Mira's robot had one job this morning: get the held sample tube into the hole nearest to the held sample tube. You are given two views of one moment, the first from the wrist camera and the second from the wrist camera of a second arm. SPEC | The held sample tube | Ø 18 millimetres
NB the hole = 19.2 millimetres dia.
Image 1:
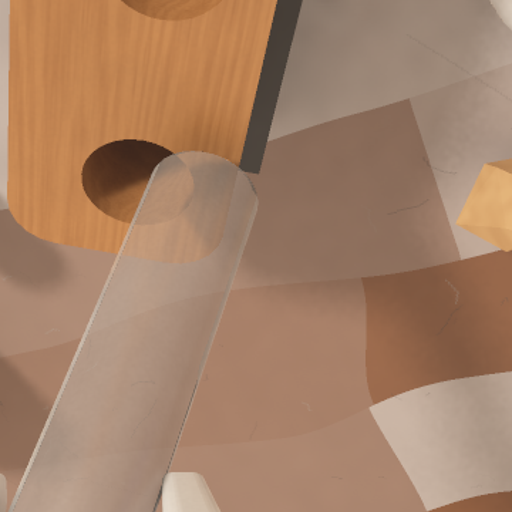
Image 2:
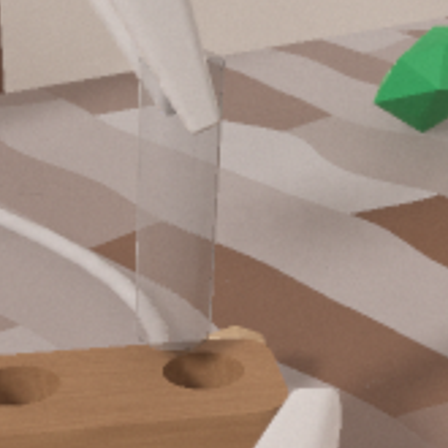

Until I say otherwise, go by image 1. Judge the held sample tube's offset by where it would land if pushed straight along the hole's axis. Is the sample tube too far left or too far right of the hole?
right

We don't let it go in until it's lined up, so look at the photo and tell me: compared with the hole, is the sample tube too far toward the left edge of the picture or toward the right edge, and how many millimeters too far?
Toward the right edge, 11 mm

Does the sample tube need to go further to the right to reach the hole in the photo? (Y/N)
N

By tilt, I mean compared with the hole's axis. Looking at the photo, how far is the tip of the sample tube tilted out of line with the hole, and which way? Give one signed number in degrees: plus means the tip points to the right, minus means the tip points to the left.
8°

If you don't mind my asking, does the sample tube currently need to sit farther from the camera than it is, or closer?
farther
